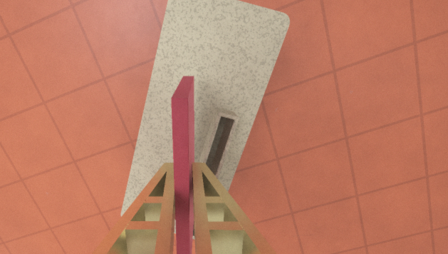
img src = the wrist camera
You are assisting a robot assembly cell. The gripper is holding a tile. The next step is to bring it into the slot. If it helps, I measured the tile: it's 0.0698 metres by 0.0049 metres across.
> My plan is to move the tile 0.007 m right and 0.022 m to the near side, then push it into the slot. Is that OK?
No. That move goes the wrong way. Tilt the tile's back end 4 deg right and 3 deg to the near side, pivoting on its leading end. Turn it 16 deg clockwise, as seen from its back end. Shift the tile 0.007 m right and 0.022 m to the far side. Then push it straight in.
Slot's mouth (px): (206, 181)
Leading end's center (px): (189, 148)
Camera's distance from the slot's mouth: 14.7 cm
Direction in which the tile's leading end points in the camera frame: [0.12, -0.38, 0.92]
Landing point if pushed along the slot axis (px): (189, 144)
